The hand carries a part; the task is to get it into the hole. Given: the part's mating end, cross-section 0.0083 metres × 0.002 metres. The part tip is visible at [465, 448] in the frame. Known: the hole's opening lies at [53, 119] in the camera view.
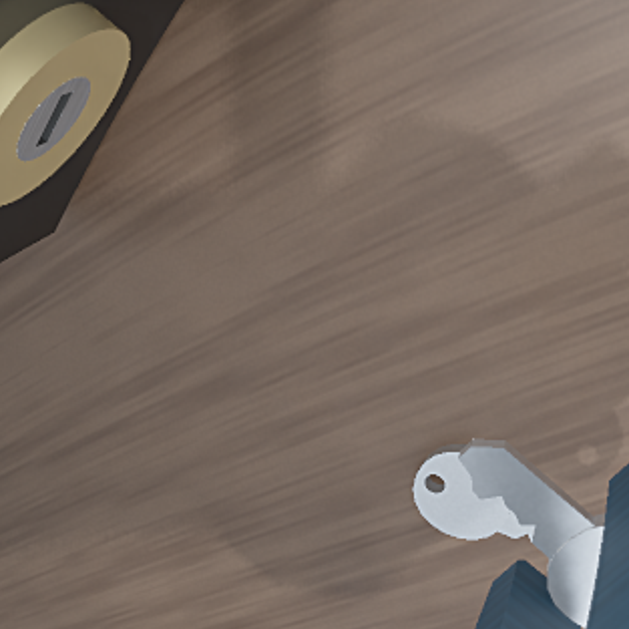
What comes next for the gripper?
Tilt the part's rear end 7 degrees toward the viewer, pivoting on its tip. Twist it 5 degrees anticlockwise, as seen from its rear end. Shift the part 2 mm toward the bottom of the picture and 6 mm away from the viewer. Then guide it straight in.
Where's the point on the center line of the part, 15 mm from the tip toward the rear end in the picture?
[548, 519]
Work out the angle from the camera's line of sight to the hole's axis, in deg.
67 degrees
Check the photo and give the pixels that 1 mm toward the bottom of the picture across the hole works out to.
7.4
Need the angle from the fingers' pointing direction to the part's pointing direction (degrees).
93 degrees
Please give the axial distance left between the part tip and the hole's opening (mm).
73 mm
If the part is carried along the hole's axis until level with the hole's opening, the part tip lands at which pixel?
[51, 94]
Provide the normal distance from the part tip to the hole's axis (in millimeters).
7 mm
